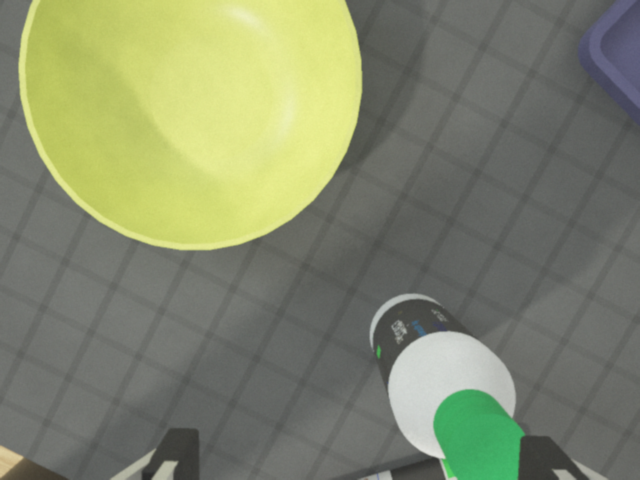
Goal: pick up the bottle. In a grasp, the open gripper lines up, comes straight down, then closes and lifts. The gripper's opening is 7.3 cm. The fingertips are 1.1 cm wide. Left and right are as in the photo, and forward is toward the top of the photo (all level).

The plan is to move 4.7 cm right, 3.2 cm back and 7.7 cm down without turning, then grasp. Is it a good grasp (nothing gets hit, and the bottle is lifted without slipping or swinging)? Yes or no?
Yes

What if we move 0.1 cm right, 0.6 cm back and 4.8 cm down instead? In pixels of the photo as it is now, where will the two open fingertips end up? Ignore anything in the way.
(237, 397) and (460, 402)

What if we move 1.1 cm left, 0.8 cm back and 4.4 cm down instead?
(200, 408) and (428, 413)
